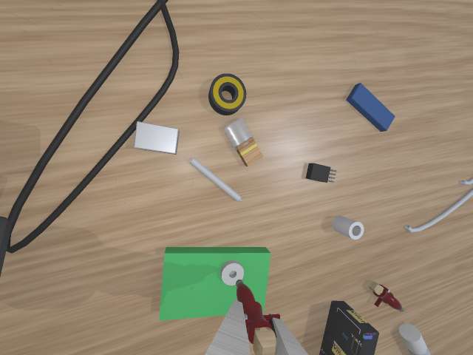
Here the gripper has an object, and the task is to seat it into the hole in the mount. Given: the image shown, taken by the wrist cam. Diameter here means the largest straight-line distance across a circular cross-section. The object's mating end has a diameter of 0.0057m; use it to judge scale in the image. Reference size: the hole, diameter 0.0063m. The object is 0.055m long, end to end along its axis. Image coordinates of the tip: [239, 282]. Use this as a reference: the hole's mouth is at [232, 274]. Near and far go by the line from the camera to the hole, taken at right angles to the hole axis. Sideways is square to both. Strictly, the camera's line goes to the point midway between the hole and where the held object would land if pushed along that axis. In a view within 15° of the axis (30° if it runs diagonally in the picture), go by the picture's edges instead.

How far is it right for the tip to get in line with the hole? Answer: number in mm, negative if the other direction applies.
-2.0
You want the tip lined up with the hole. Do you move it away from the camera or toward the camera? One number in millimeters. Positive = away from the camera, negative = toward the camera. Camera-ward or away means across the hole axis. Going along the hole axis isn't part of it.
3.3
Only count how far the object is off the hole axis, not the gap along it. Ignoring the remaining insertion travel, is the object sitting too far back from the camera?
No.
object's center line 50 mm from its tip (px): [264, 343]
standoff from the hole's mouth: 17.4 mm
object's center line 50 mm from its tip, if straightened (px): [264, 343]
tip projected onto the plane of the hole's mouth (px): [233, 269]
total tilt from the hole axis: 0 degrees
